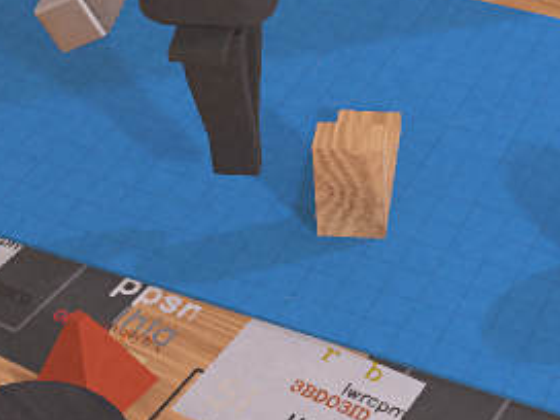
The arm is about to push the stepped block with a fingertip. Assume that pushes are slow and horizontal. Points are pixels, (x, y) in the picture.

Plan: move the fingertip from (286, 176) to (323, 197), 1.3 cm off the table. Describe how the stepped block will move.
It slides, and turns counterclockwise by about 20° (seen from above).

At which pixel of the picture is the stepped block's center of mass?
(356, 172)

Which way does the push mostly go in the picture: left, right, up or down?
right
